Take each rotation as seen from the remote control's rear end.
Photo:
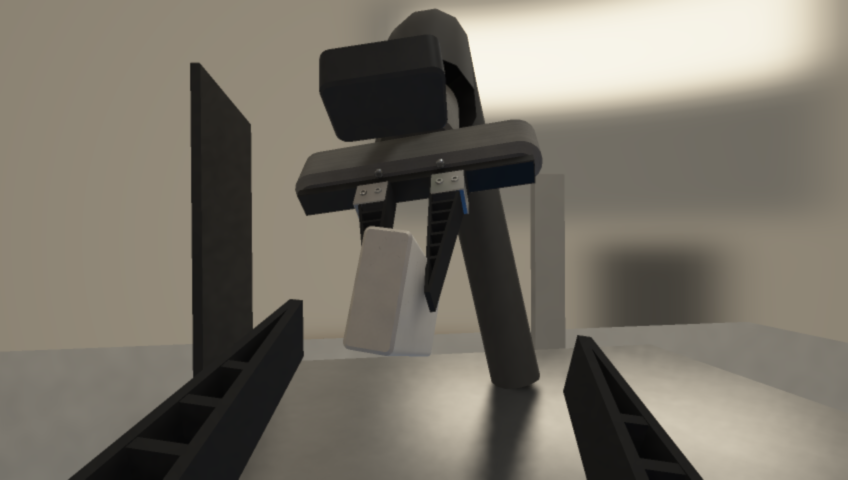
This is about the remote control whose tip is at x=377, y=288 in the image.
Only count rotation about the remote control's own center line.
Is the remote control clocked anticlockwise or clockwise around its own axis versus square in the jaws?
Anticlockwise

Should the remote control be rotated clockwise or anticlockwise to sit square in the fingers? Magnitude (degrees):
13.7° clockwise

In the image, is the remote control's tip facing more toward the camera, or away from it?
Toward
